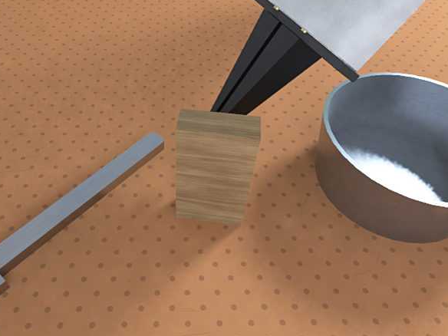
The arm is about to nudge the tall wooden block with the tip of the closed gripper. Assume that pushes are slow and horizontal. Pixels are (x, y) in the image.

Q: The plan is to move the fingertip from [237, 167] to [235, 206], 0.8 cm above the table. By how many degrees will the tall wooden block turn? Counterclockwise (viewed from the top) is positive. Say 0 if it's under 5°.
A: -23
